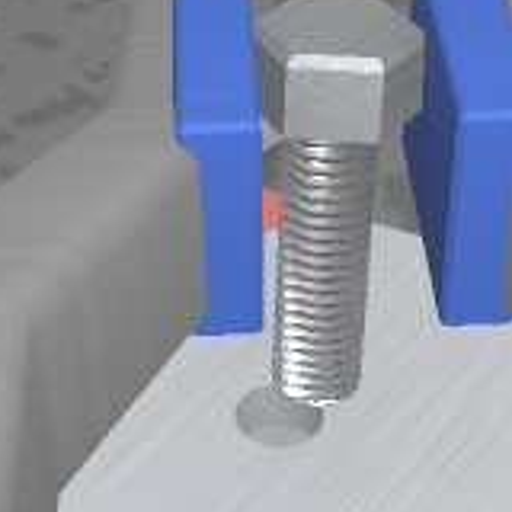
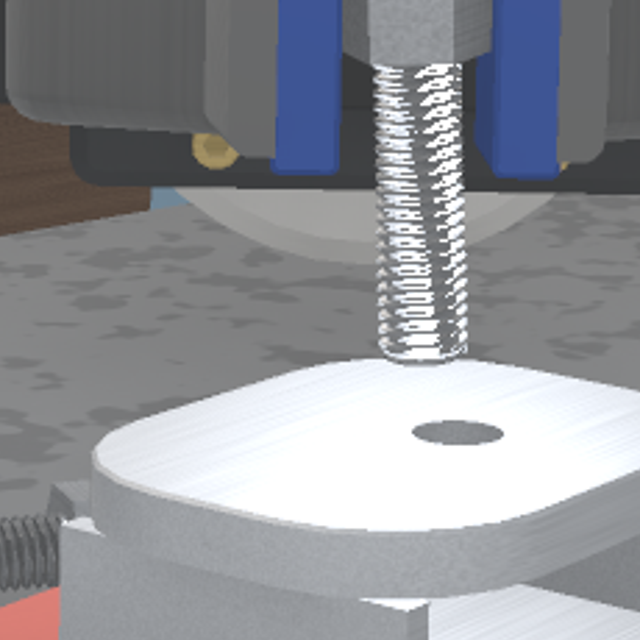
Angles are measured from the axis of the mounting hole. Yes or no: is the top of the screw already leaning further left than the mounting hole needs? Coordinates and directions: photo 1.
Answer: no

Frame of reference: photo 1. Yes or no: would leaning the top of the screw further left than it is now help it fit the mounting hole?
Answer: yes

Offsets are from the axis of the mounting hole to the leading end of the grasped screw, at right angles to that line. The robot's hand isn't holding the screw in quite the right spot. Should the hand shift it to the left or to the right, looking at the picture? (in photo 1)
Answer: It should shift it to the left.

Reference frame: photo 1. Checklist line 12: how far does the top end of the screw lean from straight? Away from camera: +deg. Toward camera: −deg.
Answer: 5°

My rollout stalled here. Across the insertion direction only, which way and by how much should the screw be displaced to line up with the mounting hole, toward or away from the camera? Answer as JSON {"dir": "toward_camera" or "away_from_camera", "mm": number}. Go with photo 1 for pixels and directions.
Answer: {"dir": "away_from_camera", "mm": 2.2}

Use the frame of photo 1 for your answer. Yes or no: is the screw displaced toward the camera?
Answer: Yes

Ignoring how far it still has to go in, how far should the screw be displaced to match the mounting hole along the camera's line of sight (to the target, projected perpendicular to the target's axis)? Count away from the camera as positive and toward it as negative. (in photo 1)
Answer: +2.2 mm
